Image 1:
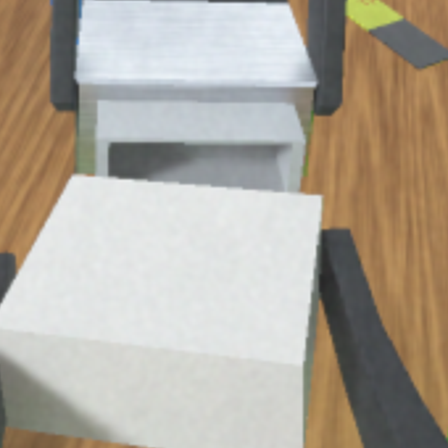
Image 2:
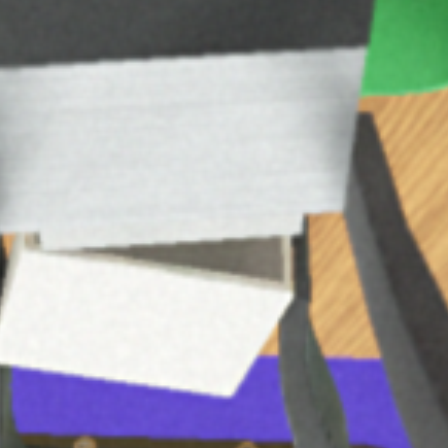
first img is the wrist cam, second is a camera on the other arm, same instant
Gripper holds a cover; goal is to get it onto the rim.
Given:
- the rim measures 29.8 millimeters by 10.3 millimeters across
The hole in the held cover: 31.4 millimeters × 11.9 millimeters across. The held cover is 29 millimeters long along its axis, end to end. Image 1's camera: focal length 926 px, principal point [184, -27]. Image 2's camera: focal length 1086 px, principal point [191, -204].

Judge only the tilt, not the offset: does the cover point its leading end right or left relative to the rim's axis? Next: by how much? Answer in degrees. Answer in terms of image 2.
Right, 15°
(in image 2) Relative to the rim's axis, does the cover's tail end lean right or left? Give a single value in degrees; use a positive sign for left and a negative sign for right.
15
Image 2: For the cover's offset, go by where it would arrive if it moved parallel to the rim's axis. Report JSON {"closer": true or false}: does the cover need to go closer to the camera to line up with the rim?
{"closer": true}
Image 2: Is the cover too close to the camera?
No.
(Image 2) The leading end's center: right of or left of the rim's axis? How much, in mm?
Left, 0.9 mm
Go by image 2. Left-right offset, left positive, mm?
0.9 mm
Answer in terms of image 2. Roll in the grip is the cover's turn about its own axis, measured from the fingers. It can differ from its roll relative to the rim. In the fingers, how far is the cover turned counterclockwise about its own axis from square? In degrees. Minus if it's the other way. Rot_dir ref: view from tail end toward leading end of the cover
0
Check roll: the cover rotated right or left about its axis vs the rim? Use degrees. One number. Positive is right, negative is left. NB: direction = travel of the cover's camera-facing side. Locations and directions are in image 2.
-5
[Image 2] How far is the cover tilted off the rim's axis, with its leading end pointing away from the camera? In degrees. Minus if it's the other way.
0
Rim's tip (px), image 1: [199, 169]
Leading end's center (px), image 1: [196, 228]
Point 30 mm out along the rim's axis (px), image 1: [218, 323]
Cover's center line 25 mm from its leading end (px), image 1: [153, 366]
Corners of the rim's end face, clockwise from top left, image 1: [96, 138], [305, 140], [298, 200], [95, 198]
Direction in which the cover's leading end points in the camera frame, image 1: [0.20, -0.36, 0.91]
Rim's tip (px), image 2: [170, 200]
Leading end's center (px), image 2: [163, 218]
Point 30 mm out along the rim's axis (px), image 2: [176, 317]
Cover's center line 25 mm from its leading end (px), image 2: [123, 312]
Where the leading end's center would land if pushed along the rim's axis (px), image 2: [161, 178]
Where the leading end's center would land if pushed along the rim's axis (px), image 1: [191, 186]
